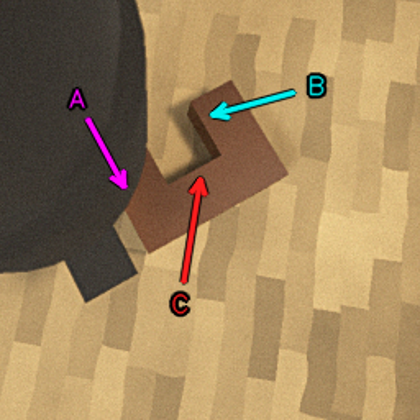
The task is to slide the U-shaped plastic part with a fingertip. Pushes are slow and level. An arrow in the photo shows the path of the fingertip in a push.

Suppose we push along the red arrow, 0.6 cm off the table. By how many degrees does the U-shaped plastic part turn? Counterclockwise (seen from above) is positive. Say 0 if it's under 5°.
0
